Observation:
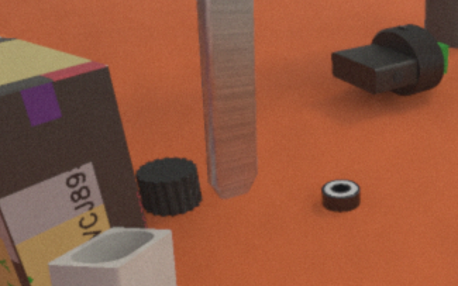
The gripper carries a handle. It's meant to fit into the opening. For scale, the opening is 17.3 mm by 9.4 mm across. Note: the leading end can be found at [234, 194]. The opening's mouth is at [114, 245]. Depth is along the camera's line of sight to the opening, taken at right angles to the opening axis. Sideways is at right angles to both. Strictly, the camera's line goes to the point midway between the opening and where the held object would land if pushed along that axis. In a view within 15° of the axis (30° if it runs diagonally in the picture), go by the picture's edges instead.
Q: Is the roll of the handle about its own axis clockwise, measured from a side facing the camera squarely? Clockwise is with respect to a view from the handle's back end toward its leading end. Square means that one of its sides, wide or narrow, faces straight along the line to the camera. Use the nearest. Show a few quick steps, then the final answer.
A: Across its leading end, its midline runs from [220, 198] to [247, 190]
Square to the camera, that would run from [217, 195] to [250, 194]
So it's rolled about 33° counterclockwise
Answer: No
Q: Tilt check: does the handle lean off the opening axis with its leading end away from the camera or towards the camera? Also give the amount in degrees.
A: Away, 10°
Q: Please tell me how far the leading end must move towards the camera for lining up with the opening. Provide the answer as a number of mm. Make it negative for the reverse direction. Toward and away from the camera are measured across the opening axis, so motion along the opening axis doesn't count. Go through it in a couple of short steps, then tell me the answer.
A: Leading end at [234, 194], opening at [114, 245]
Gap along the axis ≈ 3.0 mm
Pushed straight in, it lands at [235, 207]
Its miss has a component of 28.1 px away from the camera
Scale that way ≈ 1.46 px/mm
Offset = 28.1 / 1.46 = 19.2 mm
Answer: 19.2
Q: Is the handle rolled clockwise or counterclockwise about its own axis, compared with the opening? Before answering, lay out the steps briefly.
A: Across its leading end, its midline runs from [220, 198] to [247, 190]
Matched to the opening, that would run from [228, 200] to [239, 188]
So it's rolled about 37° clockwise
Answer: Clockwise
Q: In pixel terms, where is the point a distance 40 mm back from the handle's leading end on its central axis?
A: [226, 6]
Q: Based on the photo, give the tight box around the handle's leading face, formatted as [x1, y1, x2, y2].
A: [219, 189, 248, 199]
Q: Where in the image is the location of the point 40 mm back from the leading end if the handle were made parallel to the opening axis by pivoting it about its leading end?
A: [222, 4]
